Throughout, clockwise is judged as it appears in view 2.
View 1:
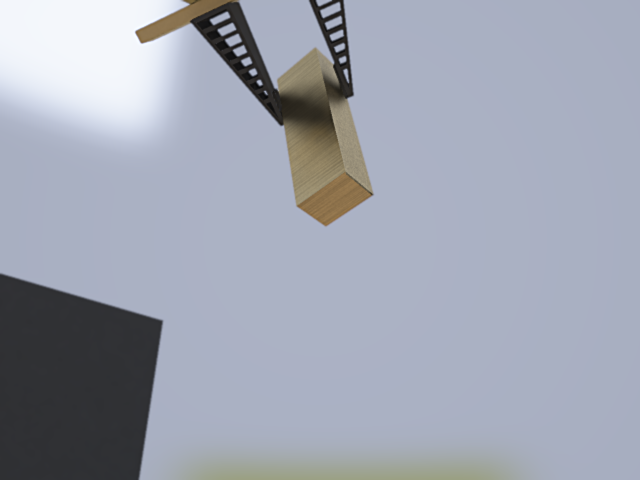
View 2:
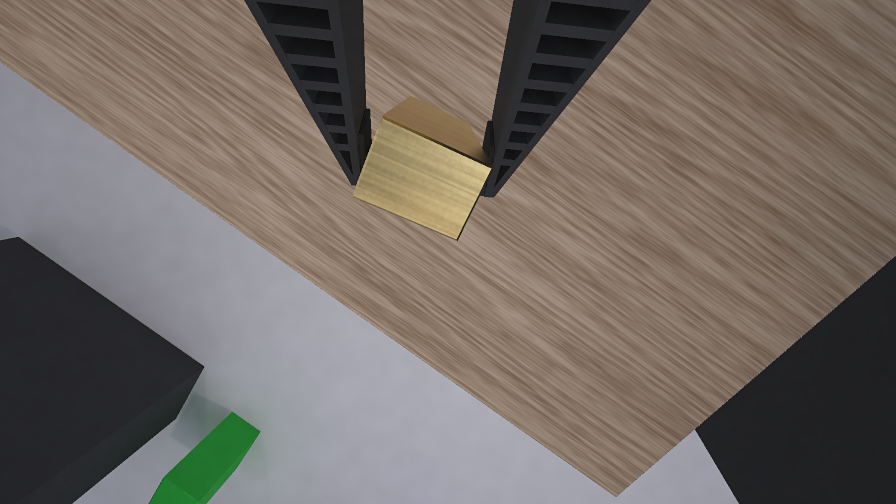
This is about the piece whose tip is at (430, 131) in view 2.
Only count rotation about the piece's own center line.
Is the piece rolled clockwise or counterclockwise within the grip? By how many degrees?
19 deg clockwise
